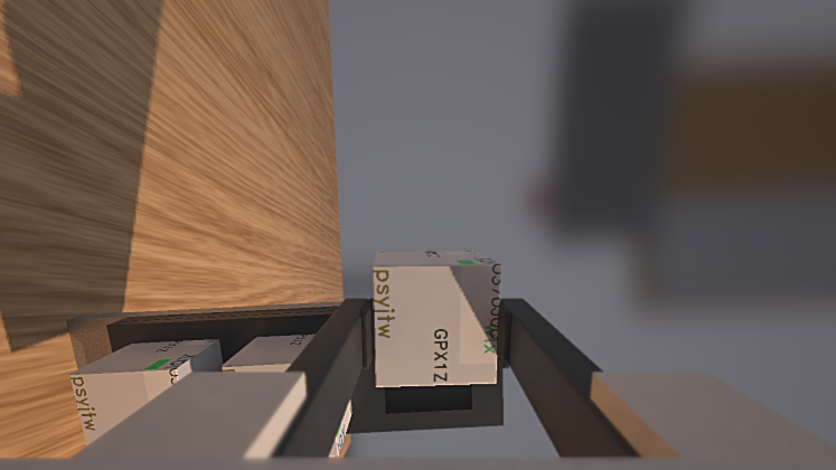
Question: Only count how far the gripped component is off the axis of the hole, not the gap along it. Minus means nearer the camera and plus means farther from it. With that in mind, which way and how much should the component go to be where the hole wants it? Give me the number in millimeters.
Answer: +38.2 mm
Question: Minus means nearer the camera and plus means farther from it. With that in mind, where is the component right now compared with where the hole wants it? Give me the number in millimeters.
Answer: -38.2 mm
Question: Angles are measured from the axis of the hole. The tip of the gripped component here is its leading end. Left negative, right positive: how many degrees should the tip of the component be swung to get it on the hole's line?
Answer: 3°
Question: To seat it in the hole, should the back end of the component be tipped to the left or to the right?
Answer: left
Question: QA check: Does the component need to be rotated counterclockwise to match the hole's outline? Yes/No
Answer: Yes
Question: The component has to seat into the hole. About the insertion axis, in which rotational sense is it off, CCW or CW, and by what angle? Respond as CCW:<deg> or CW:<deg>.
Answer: CW:3
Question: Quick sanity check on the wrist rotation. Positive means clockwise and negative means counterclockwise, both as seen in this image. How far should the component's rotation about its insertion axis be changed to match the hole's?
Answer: -3°
